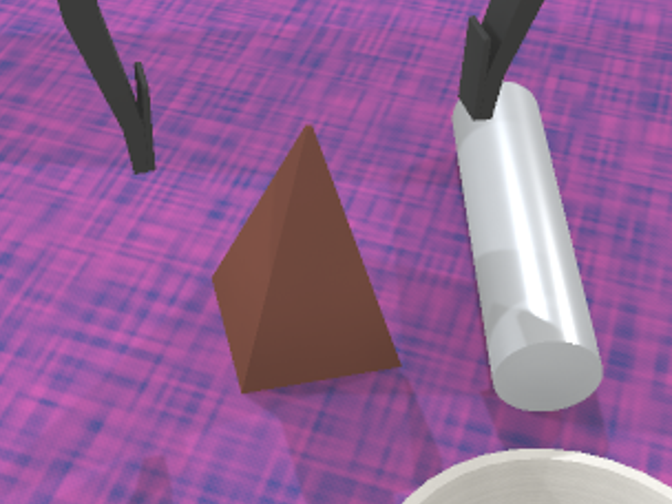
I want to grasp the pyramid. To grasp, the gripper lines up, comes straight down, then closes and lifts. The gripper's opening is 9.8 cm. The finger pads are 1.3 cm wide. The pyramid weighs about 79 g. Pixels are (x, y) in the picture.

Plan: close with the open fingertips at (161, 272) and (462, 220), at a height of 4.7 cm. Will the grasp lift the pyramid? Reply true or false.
true
